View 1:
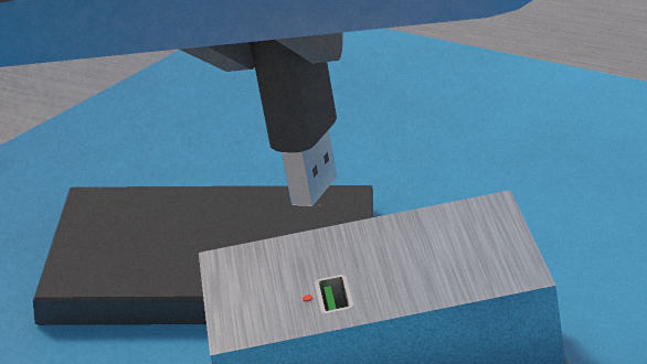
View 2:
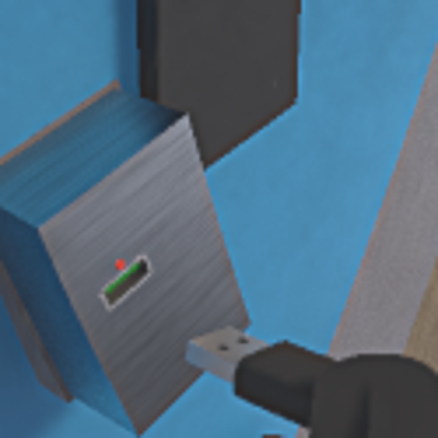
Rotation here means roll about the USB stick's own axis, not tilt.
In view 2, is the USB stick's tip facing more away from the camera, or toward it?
Away

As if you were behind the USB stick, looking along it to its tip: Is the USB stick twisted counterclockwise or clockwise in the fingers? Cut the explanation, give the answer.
Clockwise
